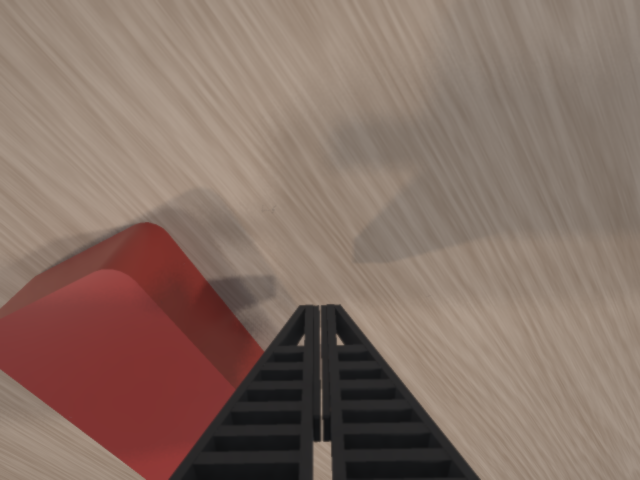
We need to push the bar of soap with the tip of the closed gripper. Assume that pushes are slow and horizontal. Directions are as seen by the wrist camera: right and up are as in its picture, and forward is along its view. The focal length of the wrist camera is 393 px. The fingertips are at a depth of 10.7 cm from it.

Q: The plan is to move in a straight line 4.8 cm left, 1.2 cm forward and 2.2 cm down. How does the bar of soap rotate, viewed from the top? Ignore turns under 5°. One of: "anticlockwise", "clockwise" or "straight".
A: straight
